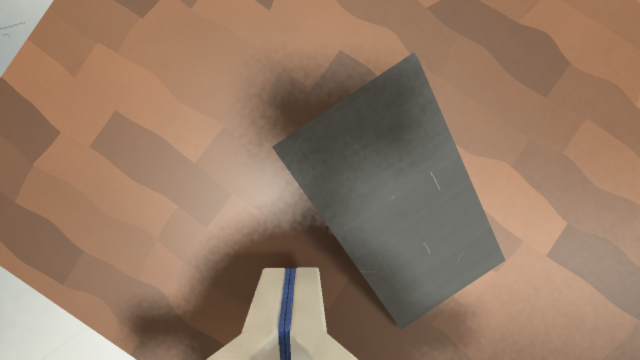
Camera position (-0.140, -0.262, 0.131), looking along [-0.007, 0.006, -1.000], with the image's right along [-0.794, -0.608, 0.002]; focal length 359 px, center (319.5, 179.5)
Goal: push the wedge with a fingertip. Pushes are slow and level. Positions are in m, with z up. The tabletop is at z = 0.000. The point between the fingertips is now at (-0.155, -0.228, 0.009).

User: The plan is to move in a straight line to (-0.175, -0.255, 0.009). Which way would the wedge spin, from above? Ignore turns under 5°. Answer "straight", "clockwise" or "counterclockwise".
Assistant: counterclockwise

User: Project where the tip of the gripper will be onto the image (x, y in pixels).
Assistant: (386, 255)

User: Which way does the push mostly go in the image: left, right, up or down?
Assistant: right
